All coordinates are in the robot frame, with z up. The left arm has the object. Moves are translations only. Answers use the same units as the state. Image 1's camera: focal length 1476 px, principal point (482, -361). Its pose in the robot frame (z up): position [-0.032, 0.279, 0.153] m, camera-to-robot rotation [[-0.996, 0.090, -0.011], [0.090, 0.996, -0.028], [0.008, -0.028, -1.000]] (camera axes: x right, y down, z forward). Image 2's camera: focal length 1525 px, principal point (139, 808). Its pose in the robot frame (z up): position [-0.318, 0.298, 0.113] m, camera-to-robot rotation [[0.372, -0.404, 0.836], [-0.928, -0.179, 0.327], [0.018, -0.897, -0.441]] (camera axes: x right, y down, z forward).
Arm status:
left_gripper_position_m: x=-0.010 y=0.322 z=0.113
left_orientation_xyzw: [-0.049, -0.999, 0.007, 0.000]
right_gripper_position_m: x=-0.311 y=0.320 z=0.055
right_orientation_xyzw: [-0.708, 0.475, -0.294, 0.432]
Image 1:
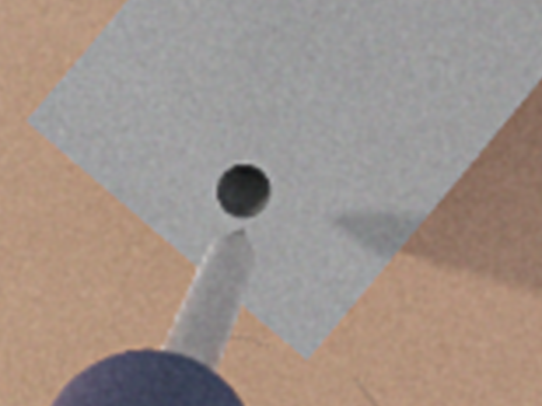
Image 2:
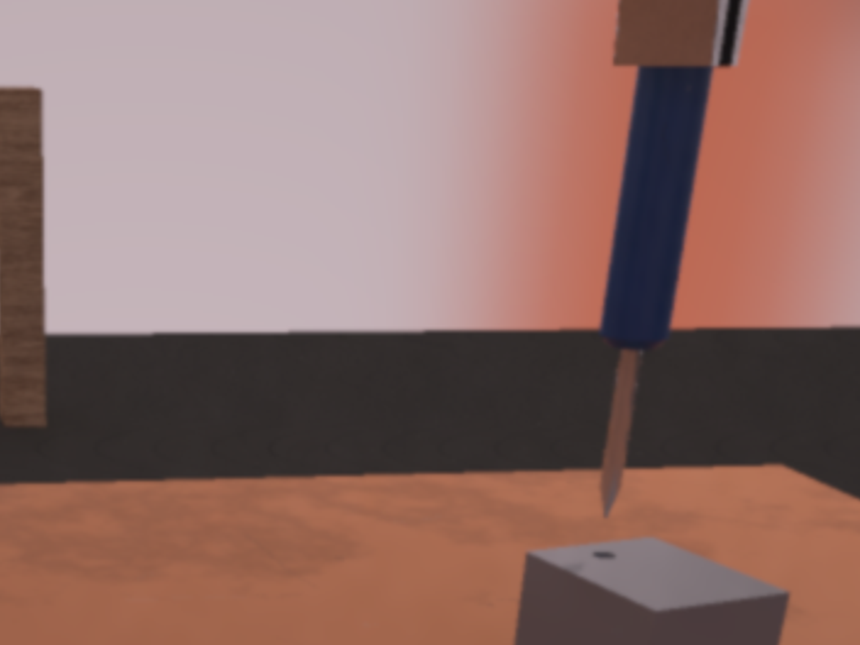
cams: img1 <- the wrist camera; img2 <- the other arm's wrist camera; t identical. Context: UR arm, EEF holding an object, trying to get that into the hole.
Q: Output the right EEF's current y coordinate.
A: 0.320
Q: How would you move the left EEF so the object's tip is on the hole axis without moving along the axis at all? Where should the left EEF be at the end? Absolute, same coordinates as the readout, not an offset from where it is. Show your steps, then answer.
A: Now at x=-0.010 y=0.322 z=0.113
Move by x=0.001 y=-0.001 z=0.000
x: -0.010 + 0.001 = -0.009
y: 0.322 - 0.001 = 0.321
z: 0.113 + 0.000 = 0.113
=> x=-0.009 y=0.321 z=0.113
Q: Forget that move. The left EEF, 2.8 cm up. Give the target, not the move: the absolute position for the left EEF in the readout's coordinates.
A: x=-0.010 y=0.322 z=0.141
